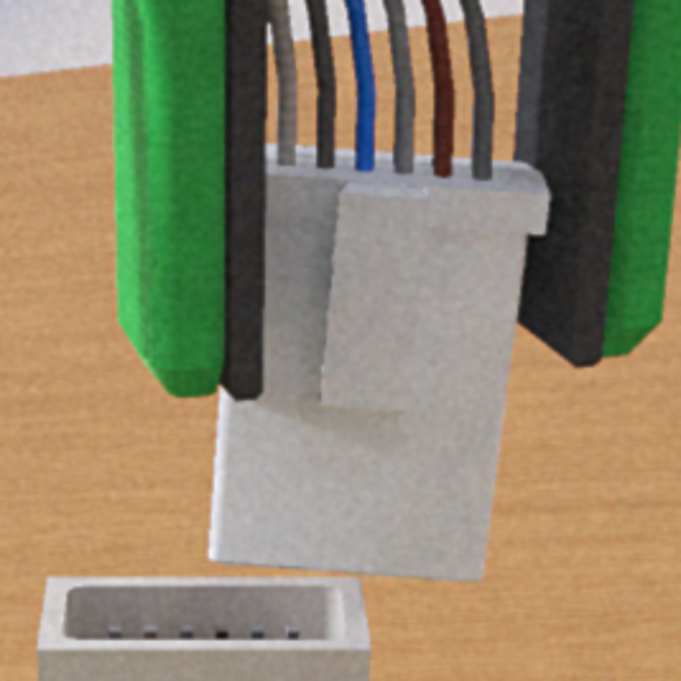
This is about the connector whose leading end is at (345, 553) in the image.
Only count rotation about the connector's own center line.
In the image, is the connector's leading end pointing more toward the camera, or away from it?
Away

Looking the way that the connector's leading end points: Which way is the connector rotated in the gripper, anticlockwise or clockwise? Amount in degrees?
Clockwise, 18.5°
